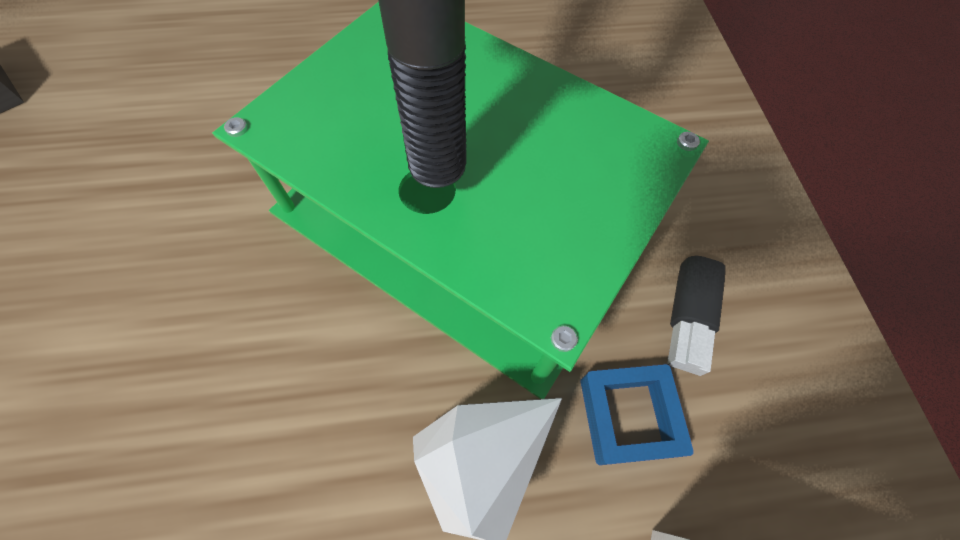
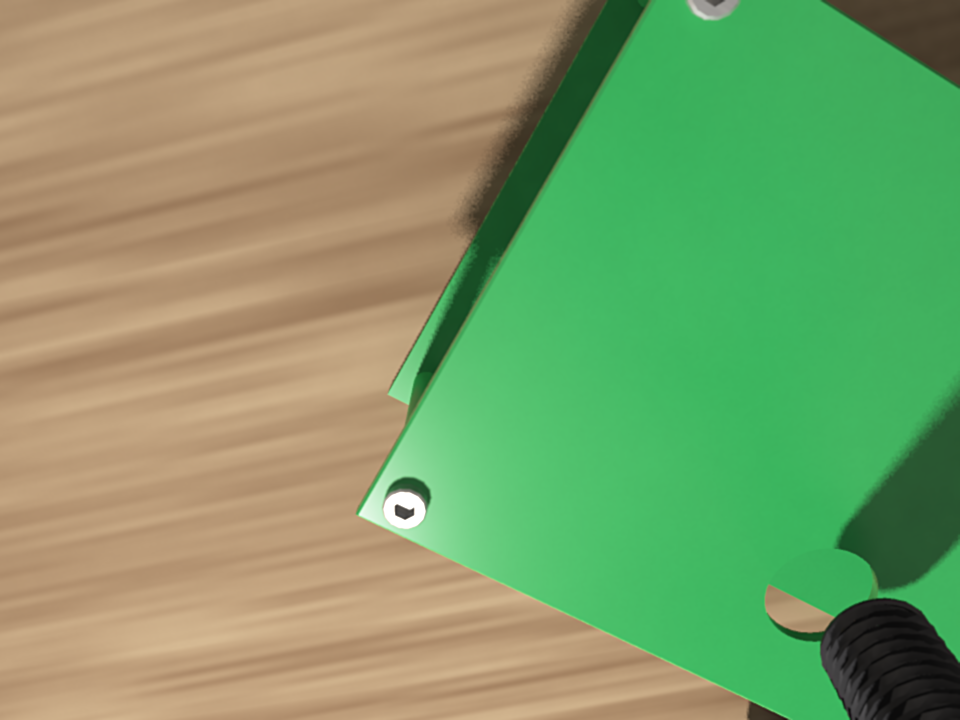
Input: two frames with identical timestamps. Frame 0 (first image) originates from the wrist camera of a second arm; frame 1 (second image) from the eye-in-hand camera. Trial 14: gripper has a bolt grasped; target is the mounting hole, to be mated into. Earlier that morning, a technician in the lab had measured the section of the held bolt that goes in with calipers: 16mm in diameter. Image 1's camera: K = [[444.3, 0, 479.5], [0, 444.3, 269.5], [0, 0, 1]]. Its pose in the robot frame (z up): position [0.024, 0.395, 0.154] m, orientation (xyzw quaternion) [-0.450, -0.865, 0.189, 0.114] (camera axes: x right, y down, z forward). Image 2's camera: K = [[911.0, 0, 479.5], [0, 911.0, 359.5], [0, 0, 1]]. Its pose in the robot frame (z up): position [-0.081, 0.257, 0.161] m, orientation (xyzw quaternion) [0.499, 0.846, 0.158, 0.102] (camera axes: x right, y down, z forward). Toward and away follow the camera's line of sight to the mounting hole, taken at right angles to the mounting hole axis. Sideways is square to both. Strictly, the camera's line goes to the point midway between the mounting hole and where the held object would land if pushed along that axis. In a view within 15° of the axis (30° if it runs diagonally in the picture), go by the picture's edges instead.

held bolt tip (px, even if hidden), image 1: (437, 166)
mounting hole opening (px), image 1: (427, 189)
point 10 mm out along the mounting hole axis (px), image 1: (424, 168)
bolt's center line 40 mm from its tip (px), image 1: (424, 28)
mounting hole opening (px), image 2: (821, 596)
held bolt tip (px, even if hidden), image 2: (874, 642)
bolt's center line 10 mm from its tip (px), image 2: (904, 692)
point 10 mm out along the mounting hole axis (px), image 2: (845, 639)
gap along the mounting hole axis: 11.0 mm
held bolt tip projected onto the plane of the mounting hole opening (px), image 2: (846, 594)
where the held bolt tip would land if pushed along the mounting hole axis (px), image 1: (439, 190)
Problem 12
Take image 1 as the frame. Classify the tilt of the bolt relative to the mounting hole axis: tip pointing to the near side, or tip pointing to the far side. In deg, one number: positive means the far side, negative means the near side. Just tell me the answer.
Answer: -1
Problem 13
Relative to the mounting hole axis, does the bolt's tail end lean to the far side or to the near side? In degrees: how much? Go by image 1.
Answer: far side, 1°
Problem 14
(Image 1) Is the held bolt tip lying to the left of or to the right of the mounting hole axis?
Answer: right
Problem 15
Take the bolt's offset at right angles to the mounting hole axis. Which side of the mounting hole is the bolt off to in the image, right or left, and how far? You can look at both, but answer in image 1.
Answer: Right, 3.6 mm
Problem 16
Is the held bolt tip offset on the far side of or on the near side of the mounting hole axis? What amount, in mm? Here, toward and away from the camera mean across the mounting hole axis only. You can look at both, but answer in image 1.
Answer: near side, 0.6 mm
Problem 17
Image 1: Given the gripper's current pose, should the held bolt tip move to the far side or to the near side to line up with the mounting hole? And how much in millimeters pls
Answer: far side, 0.6 mm
